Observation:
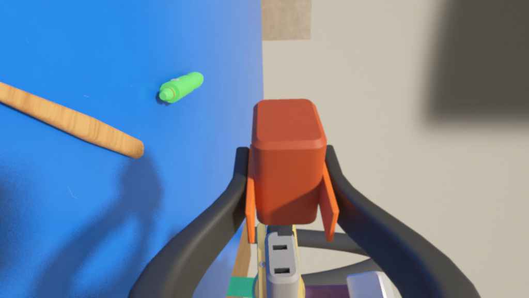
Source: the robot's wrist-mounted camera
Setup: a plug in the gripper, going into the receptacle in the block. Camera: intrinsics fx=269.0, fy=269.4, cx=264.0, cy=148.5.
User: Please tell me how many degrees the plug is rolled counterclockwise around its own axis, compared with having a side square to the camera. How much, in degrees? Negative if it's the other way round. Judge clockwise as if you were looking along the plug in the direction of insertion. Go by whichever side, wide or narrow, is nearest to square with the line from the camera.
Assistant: 5
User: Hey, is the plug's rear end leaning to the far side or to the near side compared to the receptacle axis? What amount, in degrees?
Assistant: 0°
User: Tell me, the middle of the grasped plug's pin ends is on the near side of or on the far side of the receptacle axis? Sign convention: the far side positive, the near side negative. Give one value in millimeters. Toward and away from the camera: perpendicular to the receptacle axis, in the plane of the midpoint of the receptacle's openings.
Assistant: 2.2
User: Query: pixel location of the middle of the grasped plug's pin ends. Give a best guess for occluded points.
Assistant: [283, 223]
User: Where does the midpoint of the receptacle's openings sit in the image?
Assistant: [280, 258]
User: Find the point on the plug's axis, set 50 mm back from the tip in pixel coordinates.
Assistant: [286, 130]
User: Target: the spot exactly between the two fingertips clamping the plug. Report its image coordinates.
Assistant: [284, 157]
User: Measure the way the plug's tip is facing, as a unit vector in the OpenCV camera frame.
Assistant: [0.03, 0.80, 0.60]
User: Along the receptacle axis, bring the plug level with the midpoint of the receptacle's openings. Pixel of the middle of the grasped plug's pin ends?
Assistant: [283, 254]
